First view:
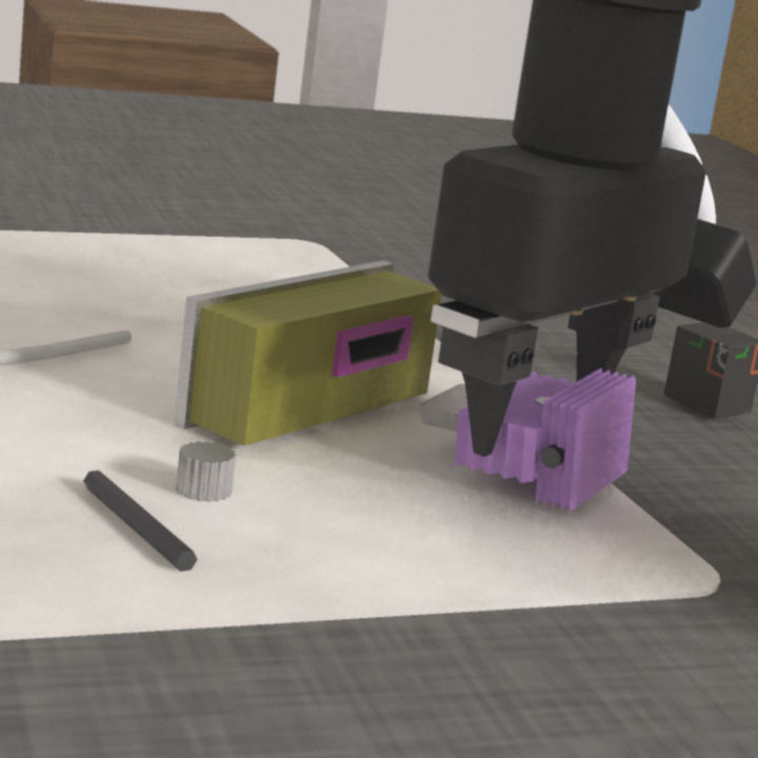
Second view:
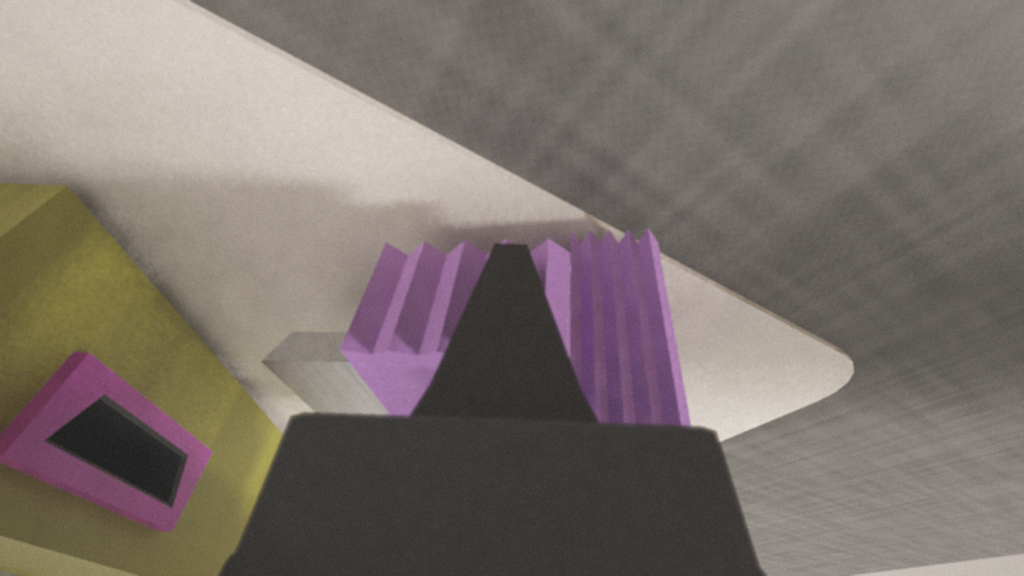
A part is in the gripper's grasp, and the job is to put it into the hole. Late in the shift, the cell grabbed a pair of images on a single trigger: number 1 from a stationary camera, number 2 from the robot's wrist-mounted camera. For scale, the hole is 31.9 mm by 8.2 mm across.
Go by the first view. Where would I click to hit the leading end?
(438, 403)
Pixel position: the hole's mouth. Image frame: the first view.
(376, 346)
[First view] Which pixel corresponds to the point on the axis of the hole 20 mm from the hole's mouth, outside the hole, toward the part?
(418, 362)
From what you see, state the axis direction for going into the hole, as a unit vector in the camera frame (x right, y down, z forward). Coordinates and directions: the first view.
[-0.76, -0.30, 0.57]
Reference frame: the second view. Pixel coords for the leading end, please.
(311, 384)
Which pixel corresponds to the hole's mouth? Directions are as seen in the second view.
(135, 453)
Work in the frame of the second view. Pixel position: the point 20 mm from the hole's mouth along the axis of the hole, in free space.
(244, 456)
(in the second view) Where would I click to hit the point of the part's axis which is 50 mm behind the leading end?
(561, 393)
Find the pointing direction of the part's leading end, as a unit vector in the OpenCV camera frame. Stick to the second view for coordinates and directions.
[-0.99, 0.00, 0.15]
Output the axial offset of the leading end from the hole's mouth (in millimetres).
28.8 mm
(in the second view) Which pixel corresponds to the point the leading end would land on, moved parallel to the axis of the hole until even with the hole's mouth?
(167, 379)
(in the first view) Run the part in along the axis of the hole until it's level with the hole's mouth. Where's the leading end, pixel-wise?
(377, 379)
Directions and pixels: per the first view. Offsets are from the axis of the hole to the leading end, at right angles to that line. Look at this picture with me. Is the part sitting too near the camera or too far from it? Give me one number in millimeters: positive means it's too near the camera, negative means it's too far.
-8.3 mm
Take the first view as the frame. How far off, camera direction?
8.3 mm too far from the camera.
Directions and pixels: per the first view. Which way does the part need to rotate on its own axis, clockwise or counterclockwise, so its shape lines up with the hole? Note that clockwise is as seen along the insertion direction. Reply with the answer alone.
Clockwise
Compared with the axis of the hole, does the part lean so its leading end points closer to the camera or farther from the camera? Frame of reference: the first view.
Closer
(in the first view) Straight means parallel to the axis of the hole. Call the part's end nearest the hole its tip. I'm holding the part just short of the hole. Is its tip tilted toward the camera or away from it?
Toward the camera.
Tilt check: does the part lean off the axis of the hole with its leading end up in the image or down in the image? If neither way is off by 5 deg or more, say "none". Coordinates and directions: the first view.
Down
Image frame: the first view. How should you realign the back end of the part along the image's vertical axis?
Tilt it down
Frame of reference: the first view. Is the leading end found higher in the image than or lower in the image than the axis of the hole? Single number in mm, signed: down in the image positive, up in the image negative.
11.1
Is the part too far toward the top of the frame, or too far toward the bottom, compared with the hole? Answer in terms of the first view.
Too far toward the bottom
